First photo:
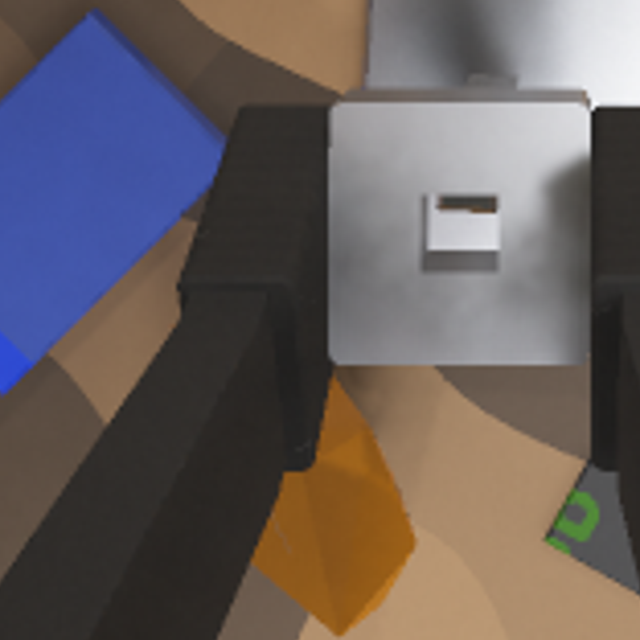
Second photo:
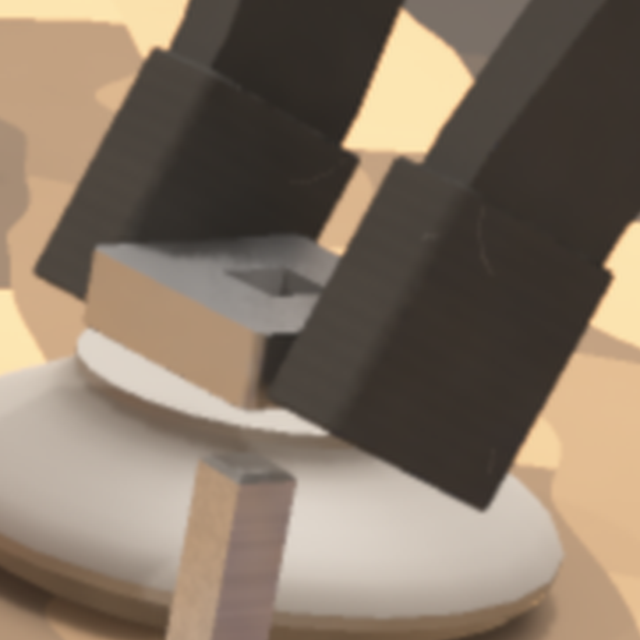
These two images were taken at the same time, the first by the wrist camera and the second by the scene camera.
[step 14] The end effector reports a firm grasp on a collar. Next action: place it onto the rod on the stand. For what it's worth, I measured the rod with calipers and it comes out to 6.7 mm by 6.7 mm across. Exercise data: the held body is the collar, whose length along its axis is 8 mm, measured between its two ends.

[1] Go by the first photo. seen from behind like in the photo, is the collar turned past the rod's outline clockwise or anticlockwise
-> anticlockwise
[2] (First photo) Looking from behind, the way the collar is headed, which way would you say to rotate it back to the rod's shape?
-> Clockwise.
